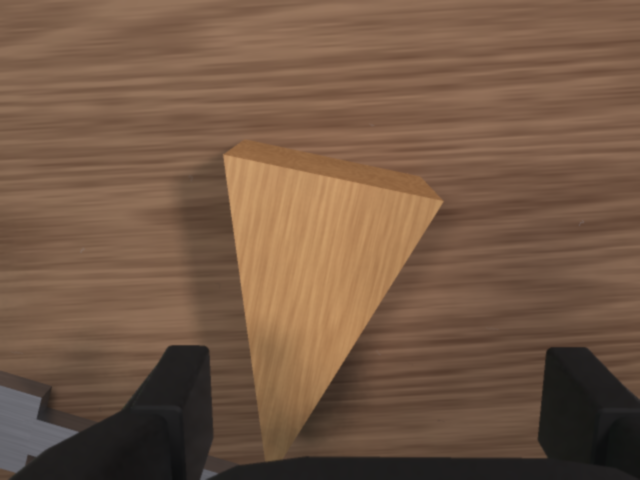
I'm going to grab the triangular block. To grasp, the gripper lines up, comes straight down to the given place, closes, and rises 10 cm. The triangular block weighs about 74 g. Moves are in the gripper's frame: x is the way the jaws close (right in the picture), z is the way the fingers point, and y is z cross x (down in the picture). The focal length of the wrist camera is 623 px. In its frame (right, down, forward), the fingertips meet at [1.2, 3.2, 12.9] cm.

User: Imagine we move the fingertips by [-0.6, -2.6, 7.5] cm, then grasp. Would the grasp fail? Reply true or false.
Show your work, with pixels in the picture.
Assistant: Open fingertips: [232, 203] and [449, 203]
Their height above the table: 1.5 cm
Way in: clear.
The fingers overlap it by 2.9 cm from their tips.
Width at the pads: 5.6 cm
Once gripped, the pads press on it head-on.
Weight: about 74 g
Center of mass: [312, 265], 2.2 cm horizontally from the middle of where it's gripped
The pads can hold that.
Answer: false

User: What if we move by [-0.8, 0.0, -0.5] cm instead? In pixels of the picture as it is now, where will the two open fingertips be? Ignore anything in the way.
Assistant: [167, 405] and [508, 407]
